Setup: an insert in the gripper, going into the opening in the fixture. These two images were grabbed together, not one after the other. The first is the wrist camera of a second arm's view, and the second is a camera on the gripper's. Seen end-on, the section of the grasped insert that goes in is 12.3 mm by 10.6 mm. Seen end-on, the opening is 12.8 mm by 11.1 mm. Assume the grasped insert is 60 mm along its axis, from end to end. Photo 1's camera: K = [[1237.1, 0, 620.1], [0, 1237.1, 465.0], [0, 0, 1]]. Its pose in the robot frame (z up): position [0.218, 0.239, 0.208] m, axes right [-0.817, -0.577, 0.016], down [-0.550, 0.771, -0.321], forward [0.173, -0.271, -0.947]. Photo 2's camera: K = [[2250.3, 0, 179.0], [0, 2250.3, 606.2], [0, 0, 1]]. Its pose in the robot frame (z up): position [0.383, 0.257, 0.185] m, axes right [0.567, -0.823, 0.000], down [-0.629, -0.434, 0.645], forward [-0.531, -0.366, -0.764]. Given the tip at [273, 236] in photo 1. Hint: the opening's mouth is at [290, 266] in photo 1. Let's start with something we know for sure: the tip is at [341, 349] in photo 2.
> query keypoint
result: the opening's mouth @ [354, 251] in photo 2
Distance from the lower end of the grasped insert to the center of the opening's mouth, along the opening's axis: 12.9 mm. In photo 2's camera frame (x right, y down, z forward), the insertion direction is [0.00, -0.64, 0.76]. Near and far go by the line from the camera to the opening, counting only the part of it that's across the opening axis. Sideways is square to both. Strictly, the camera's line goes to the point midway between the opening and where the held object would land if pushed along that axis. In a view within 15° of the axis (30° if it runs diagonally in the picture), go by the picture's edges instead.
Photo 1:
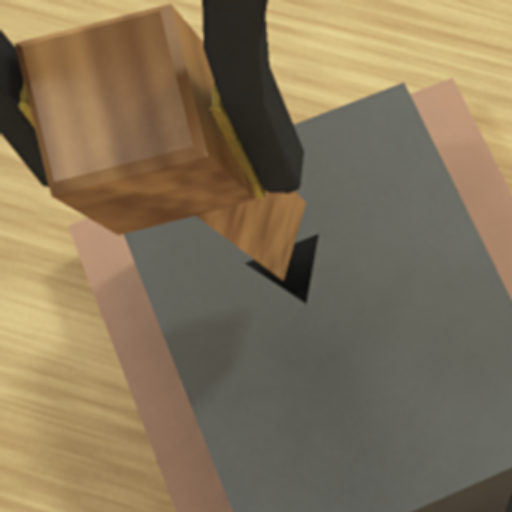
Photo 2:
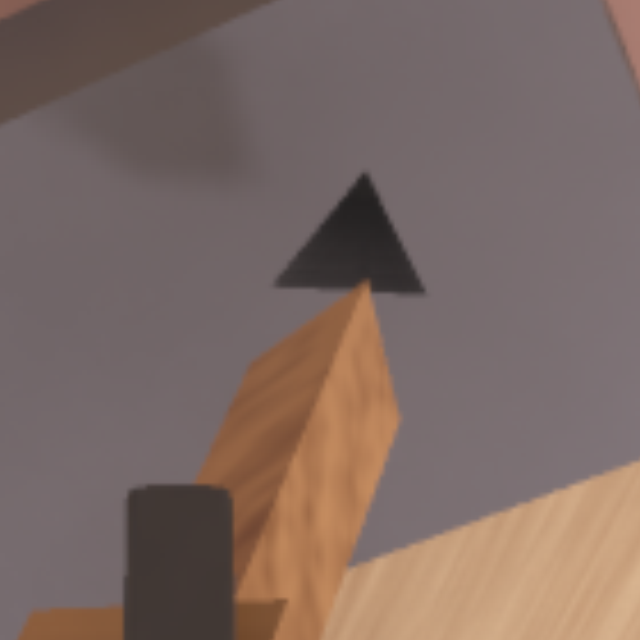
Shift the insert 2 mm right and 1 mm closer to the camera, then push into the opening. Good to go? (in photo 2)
Not yet. Swing the insert's rear end 15° right and 3° farther from the camera, pivoting on its tip. Turn it 11° counterclockwise, as seen from its rear end. Then make that move, and push it straight in.
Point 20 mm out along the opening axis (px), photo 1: [257, 201]
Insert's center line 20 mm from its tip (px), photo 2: [278, 501]
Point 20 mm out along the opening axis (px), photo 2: [370, 394]
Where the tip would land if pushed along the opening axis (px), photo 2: [332, 259]
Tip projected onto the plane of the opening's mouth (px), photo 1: [293, 276]
